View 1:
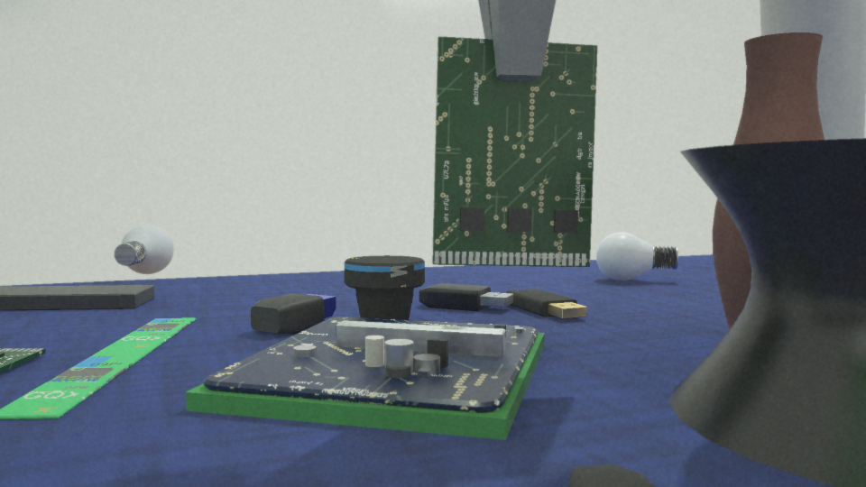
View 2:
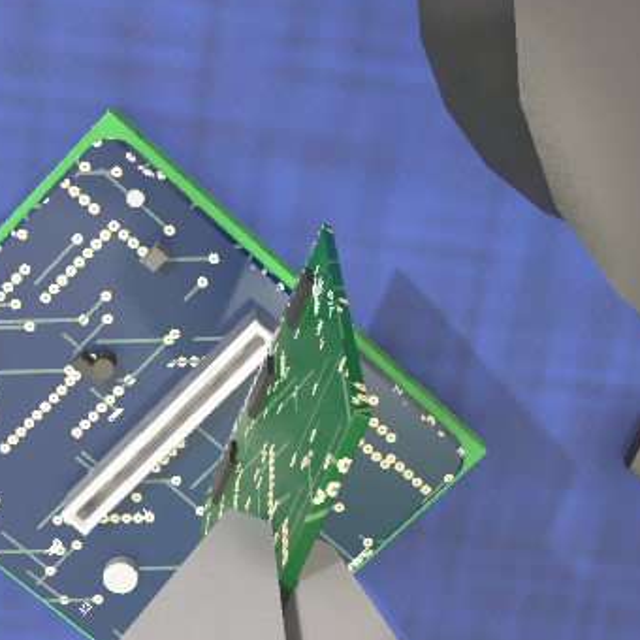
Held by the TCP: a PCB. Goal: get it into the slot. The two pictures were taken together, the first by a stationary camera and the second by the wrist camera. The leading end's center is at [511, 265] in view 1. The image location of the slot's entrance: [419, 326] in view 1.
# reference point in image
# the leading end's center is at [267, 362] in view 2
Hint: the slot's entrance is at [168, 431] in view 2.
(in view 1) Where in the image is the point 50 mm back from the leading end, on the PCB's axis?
[516, 94]
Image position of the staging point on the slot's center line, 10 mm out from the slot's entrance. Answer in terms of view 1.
[419, 293]
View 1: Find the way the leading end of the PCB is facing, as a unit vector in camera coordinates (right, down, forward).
[-0.02, 1.00, 0.05]
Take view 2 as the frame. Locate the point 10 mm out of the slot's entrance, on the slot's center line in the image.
[163, 461]
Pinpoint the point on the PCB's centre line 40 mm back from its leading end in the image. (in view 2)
[263, 497]
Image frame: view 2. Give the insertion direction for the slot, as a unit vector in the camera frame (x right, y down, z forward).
[0.00, -0.23, 0.97]
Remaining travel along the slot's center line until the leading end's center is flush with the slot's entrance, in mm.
19.0 mm
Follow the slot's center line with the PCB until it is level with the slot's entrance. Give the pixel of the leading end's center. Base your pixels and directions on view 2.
[265, 315]
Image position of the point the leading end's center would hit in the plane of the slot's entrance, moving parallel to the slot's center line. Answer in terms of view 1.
[511, 329]
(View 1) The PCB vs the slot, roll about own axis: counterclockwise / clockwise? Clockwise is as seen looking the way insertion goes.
counterclockwise
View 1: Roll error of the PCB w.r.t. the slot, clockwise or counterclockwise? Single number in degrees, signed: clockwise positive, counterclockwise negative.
-21
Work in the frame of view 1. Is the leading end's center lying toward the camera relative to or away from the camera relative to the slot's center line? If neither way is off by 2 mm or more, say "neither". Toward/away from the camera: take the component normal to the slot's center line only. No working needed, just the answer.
toward
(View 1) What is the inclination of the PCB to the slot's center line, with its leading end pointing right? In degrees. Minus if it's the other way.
-1
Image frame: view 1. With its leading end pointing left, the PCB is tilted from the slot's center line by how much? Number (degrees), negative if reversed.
1
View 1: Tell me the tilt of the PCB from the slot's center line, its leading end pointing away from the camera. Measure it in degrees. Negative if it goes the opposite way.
-2
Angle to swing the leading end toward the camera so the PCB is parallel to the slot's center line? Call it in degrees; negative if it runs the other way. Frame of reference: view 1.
-2
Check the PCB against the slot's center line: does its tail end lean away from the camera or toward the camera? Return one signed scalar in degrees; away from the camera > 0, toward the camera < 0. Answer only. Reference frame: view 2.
-2
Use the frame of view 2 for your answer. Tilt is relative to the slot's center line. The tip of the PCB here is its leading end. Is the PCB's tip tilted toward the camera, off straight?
No.
